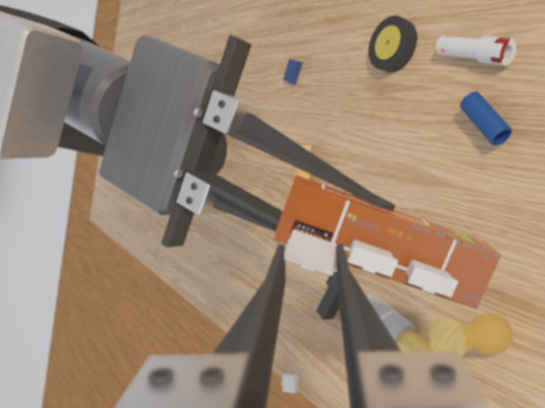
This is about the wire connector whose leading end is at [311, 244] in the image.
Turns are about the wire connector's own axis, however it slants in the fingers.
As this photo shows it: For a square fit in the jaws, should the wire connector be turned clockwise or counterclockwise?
counterclockwise
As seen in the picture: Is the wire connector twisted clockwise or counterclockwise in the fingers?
clockwise
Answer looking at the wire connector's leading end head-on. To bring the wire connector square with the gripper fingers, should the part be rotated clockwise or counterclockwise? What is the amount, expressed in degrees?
21° clockwise
